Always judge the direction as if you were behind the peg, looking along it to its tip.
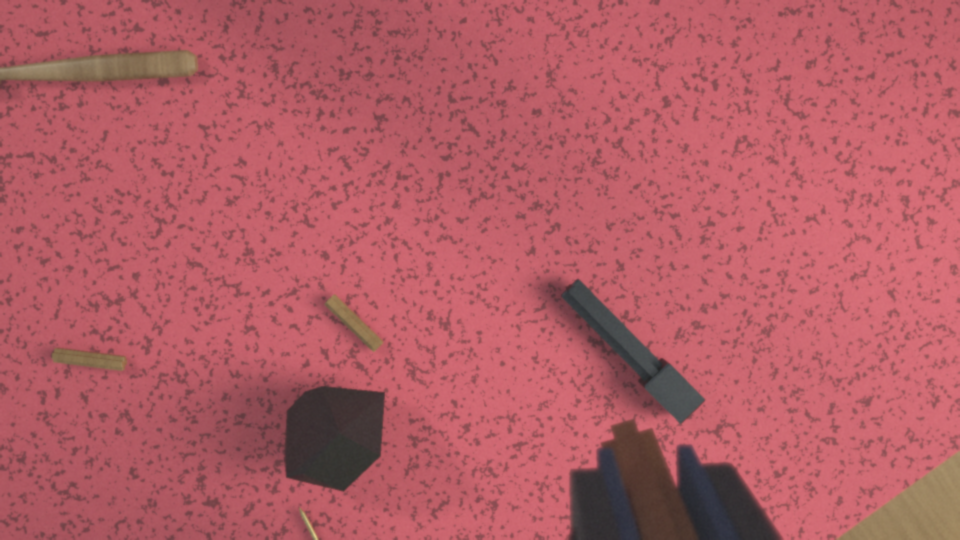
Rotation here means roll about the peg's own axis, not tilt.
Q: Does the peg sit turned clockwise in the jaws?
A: No

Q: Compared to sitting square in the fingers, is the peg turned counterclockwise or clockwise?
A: Counterclockwise
